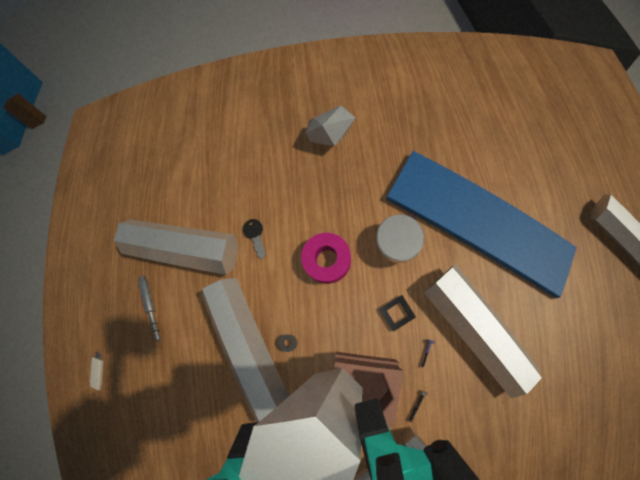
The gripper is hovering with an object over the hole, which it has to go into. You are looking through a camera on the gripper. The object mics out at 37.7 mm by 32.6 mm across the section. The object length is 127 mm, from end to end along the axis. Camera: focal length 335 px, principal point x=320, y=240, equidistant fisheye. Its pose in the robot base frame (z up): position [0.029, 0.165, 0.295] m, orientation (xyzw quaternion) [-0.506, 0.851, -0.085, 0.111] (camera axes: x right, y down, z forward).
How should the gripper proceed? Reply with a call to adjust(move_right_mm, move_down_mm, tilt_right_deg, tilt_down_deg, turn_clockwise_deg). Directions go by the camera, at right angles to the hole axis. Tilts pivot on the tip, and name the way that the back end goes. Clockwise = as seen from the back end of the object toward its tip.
adjust(20.0, 2.6, 1, 0, 22)
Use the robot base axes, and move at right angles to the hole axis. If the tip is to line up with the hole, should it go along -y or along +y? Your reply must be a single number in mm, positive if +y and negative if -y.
-16.5
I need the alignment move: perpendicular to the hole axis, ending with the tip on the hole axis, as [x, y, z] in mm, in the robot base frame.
[-11.6, -16.5, 0.0]
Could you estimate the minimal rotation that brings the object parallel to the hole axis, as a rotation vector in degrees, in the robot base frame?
[1, -1, 0]
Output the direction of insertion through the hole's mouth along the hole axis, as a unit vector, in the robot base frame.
[0.00, 0.00, -1.00]
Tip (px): x=334, y=394
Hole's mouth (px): x=364, y=396
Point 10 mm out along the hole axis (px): x=365, y=399
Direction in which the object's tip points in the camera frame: [0.13, 0.26, 0.96]
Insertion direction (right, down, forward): [0.10, 0.26, 0.96]
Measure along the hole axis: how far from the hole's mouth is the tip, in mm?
Unclear from nearly end-on: roughly 0 to 18 mm. A side view would settle it.
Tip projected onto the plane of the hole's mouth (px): x=334, y=392
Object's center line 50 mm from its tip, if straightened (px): x=328, y=412
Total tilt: 1°
